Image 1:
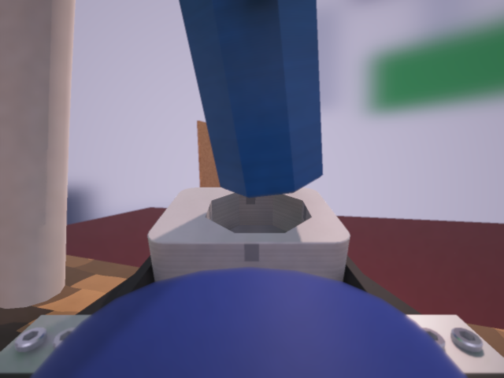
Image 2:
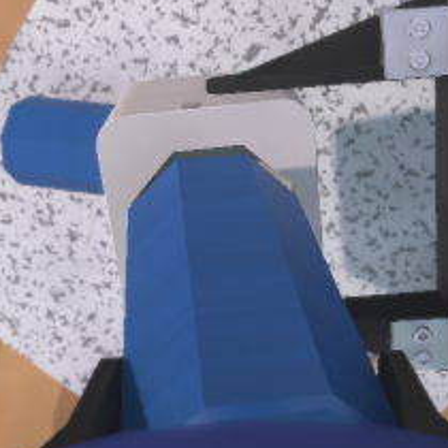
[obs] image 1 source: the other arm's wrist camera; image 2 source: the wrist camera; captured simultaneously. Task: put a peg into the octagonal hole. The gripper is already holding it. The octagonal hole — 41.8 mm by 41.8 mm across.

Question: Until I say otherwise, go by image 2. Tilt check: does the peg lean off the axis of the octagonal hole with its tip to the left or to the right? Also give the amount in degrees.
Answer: Left, 4.3 degrees

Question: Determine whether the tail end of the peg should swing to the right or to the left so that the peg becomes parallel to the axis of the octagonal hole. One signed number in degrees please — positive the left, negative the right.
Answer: 4.3

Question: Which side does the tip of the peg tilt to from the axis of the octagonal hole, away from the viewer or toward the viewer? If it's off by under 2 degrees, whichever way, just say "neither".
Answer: Toward

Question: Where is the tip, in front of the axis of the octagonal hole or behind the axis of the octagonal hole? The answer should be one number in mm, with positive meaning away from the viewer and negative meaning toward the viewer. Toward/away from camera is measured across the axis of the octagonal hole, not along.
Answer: -5
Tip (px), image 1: [270, 176]
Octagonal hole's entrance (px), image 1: [257, 208]
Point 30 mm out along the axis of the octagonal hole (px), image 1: [258, 136]
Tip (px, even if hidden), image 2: [214, 229]
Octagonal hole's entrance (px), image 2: [216, 226]
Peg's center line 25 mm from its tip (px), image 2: [226, 293]
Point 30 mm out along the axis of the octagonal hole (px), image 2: [219, 279]
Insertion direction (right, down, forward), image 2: [-0.06, -0.30, 0.95]
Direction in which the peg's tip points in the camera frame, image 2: [-0.14, -0.44, 0.89]
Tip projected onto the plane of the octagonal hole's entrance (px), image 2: [213, 208]
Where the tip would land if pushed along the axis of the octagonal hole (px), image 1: [269, 207]

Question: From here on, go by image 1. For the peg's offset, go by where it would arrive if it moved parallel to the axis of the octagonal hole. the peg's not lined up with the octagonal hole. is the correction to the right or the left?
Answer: to the left

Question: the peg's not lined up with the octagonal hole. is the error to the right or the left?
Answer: to the right

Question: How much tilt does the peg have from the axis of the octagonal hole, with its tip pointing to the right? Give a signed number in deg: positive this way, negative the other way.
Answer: 8.7
